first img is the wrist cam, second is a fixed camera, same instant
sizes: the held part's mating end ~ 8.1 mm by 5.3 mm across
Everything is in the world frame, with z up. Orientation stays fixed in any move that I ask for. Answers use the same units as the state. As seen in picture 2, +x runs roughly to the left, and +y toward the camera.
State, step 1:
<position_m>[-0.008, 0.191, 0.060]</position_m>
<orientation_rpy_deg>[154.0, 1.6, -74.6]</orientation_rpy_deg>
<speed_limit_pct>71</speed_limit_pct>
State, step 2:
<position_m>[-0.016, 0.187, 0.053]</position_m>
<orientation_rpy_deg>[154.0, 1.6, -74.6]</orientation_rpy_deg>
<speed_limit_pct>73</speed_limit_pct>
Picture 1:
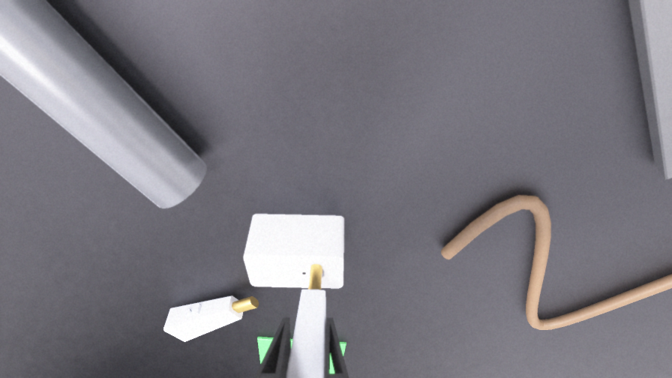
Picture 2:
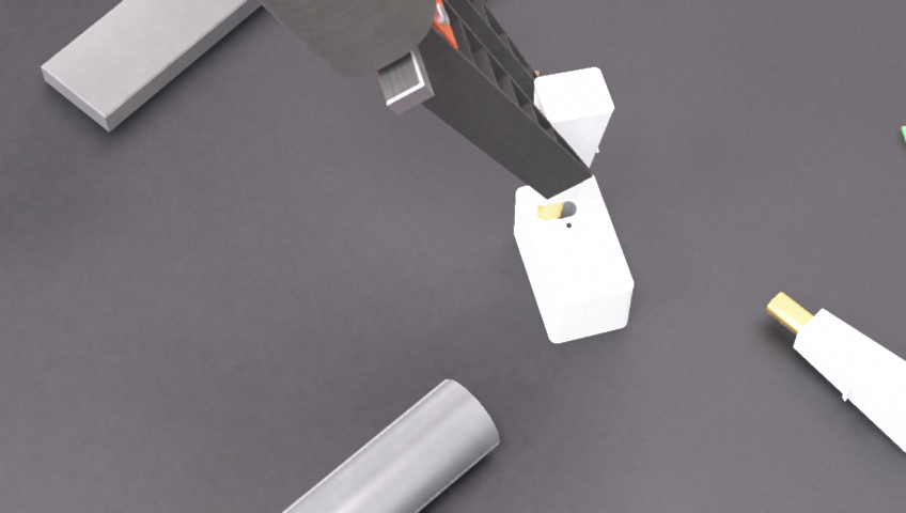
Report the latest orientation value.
[154.0, 1.6, -74.6]

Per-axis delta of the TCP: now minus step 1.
[-0.008, -0.004, -0.007]

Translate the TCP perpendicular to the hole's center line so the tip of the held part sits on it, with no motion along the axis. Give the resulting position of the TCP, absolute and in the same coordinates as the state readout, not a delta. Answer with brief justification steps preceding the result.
Now at [-0.016, 0.187, 0.053]
Move by [-0.004, -0.002, 0.000]
x: -0.016 - 0.004 = -0.020
y: 0.187 - 0.002 = 0.185
z: 0.053 + 0.000 = 0.053
Final answer: [-0.020, 0.185, 0.053]

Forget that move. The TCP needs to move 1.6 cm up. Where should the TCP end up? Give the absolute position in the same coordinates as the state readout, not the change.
[-0.016, 0.187, 0.069]
